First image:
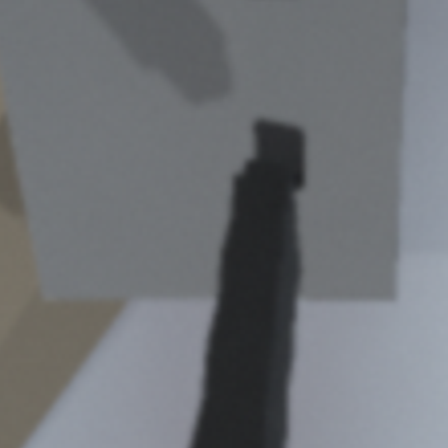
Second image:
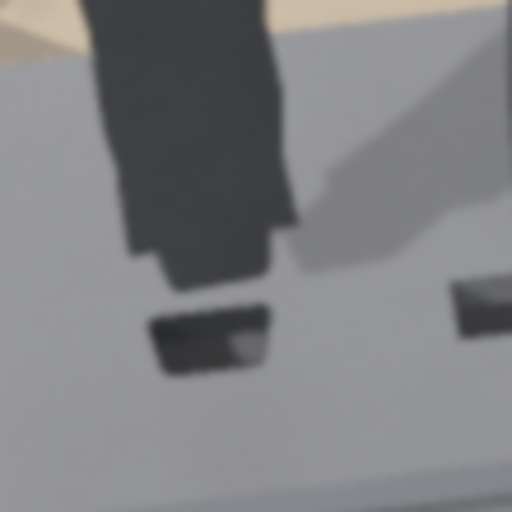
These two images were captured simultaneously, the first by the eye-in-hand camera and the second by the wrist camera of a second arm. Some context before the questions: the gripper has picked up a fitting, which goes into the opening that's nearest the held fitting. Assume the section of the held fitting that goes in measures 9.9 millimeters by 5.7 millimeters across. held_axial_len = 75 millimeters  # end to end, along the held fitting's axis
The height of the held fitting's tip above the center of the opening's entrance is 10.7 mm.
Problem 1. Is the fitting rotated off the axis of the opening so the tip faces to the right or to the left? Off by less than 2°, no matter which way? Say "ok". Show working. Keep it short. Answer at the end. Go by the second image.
Tip at x=216, y=259
20 mm back along its center line: x=190, y=98
If it were straight, that would be at x=195, y=103
The difference has a component of 4.6 px to the left
At about 13.54 px/mm, that's 4.6 / 13.54 = 0.3 mm
Its rear end leans asin(0.3 / 20) = 1° that way, so its tip points to the right
Answer: ok
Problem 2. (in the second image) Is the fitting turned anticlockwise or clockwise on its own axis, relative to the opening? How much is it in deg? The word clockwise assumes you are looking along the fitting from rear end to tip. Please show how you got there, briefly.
Across its tip, its midline runs from x=159, y=270 to x=273, y=248
Matched to the opening, that would run from x=158, y=267 to x=273, y=251
So it's rolled about 4° anticlockwise
Answer: 4° anticlockwise
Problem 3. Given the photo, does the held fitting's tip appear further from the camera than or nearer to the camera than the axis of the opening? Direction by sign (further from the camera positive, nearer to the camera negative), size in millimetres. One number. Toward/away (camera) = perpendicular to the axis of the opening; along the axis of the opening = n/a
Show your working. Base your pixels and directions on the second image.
The second image: tip at x=216, y=259, opening at x=211, y=340
The first image: tip at x=272, y=194, opening at x=280, y=158
Let g be the gap along the axis, d the offset away from the second image's camera, and s the offset to the right in the second image
s ≈ 1.3 mm
In the second image it looks 6.3 mm out along the axis: 0.55 g + 0.83 d = 6.3
In the first image it looks -0.6 mm across the axis (right is positive): -0.99 d - 0.12 s = -0.6
Solving: g = 10.8 mm, d = 0.4 mm
Answer: 0.4
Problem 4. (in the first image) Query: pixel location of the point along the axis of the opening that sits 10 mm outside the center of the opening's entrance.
x=277, y=200
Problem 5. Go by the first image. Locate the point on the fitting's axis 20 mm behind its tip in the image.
x=260, y=293
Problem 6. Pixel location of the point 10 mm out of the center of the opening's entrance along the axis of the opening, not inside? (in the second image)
x=201, y=271
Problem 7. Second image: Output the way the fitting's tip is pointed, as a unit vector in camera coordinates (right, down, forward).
[0.08, 0.66, 0.75]
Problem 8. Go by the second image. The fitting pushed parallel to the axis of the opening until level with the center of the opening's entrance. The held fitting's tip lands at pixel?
x=226, y=333
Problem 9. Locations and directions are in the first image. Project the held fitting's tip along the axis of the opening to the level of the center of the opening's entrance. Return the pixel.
x=275, y=149
